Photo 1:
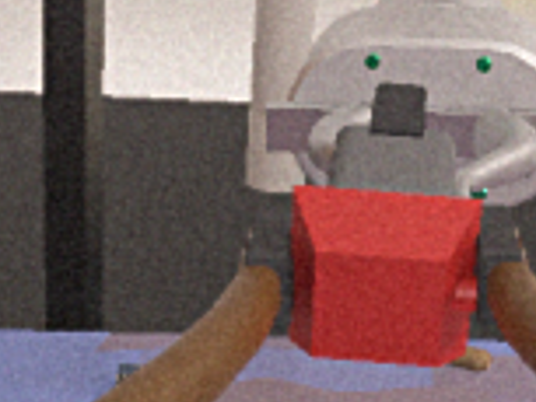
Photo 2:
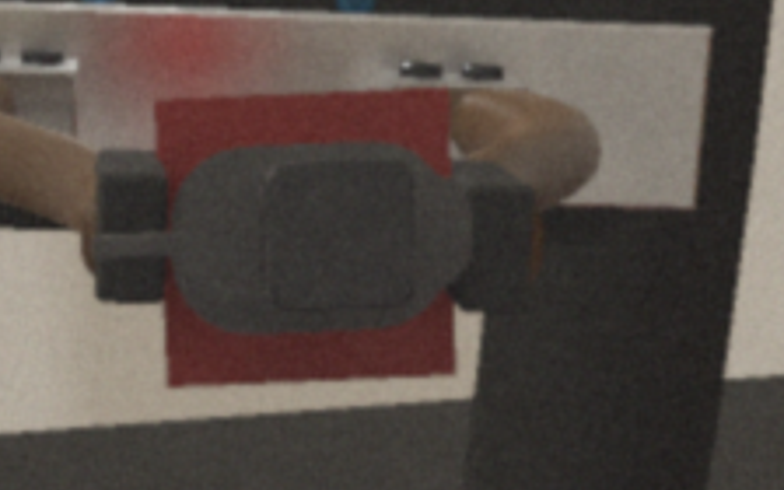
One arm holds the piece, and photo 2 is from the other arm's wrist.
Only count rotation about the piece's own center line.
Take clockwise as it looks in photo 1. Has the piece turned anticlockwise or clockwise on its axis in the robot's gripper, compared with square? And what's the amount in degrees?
4 degrees clockwise

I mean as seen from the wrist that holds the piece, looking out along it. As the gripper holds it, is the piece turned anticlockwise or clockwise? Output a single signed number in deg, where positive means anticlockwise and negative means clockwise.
-4

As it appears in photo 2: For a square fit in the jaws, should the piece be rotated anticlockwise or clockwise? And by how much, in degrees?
4 degrees clockwise
